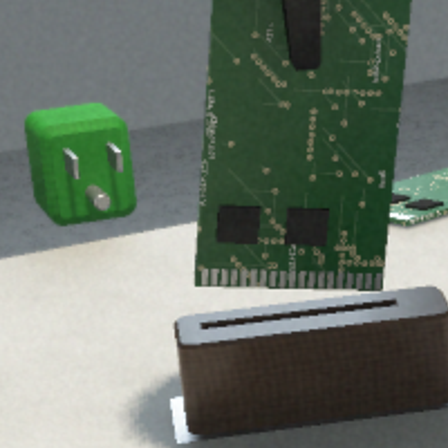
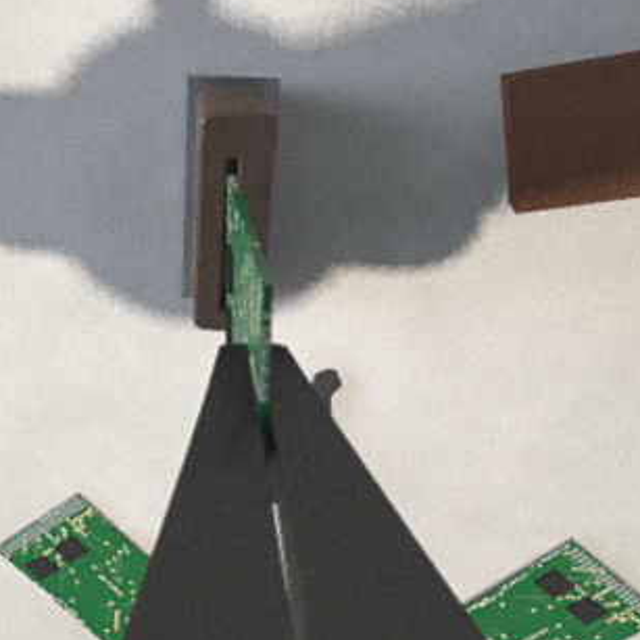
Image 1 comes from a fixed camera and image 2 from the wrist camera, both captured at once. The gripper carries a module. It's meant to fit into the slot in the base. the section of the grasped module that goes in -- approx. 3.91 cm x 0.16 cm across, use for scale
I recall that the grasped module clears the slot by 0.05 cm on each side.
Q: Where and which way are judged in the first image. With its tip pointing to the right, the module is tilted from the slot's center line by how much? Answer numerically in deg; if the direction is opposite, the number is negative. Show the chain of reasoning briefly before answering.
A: Tip at [288, 287]
30 mm back along its center line: [300, 148]
If it were straight, that would be at [275, 149]
The difference has a component of 24.7 px to the right
At about 4.99 px/mm, that's 24.7 / 4.99 = 4.9 mm
Its rear end leans asin(4.9 / 30) = 9° that way, so its tip points to the left
Answer: -9
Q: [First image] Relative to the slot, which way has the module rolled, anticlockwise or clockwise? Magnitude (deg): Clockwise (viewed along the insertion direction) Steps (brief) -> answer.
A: Across its tip, its midline runs from [194, 285] to [381, 290]
Matched to the slot, that would run from [194, 284] to [381, 291]
So it's rolled about 2° anticlockwise
Answer: 2 deg anticlockwise
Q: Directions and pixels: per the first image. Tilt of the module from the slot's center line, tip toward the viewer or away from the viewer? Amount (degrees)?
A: 1 deg toward
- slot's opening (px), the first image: [299, 314]
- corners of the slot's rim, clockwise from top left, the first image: [202, 323], [393, 300], [395, 304], [203, 328]
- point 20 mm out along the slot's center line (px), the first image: [291, 223]
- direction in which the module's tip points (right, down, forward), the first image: [-0.11, 0.92, 0.37]
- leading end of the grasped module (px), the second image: [230, 258]
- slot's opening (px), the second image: [229, 239]
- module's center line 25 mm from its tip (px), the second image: [240, 300]
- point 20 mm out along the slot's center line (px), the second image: [235, 282]
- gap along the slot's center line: 6.1 mm
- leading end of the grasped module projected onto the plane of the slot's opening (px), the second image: [228, 245]
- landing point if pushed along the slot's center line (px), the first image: [291, 315]
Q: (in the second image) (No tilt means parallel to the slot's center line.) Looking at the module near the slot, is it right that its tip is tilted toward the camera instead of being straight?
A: No
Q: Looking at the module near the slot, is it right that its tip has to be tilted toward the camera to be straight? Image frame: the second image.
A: Yes
